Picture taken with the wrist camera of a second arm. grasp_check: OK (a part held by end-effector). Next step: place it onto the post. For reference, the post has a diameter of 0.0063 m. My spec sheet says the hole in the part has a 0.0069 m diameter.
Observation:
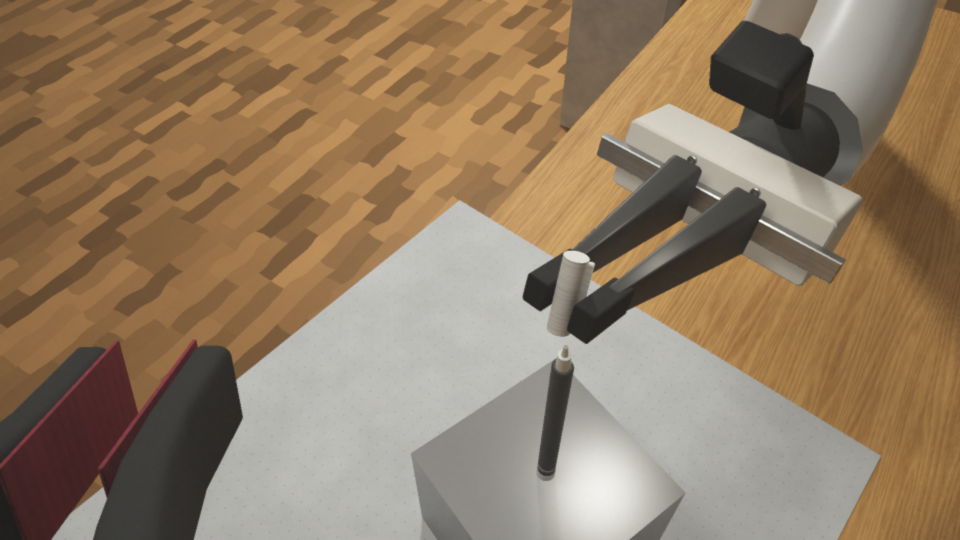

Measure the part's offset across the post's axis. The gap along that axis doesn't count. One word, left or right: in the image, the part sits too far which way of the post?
left

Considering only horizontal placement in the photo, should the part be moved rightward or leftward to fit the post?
It should be moved rightward.

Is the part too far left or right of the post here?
left

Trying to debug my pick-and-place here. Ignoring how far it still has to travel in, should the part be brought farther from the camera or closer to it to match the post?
Closer

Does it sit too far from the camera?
Yes.

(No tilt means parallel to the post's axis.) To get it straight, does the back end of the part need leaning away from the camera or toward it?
Toward the camera

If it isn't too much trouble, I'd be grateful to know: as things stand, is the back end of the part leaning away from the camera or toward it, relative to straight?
Away

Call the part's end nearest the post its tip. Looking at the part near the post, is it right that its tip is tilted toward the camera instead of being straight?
Yes

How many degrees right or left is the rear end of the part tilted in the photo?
4° right.

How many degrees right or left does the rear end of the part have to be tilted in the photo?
4° left.
